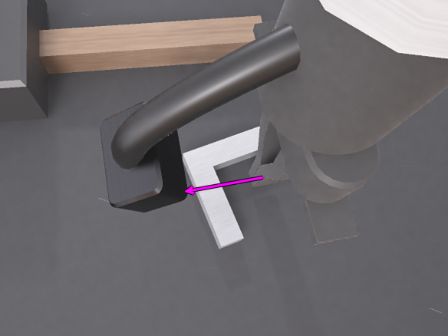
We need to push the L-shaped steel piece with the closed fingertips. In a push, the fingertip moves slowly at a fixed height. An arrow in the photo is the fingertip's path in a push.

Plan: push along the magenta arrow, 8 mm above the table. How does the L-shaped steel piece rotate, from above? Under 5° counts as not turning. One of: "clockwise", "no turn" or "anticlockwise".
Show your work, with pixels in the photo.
The push goes from [262, 177] to [186, 191].
In the photo, it goes mostly left.
The center of mass is at [235, 167].
The push's line passes below the center of mass.
Pushing left, below the center of mass, turns it clockwise.
Answer: clockwise
